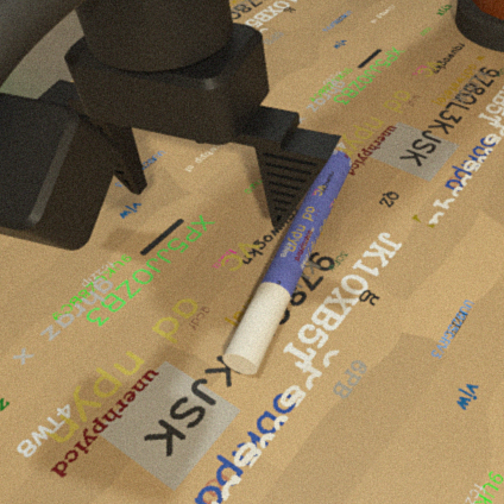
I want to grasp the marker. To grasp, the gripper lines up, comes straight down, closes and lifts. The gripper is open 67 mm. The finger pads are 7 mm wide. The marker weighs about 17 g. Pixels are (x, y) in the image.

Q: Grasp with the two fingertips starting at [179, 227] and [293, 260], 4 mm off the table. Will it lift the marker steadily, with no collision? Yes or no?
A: No
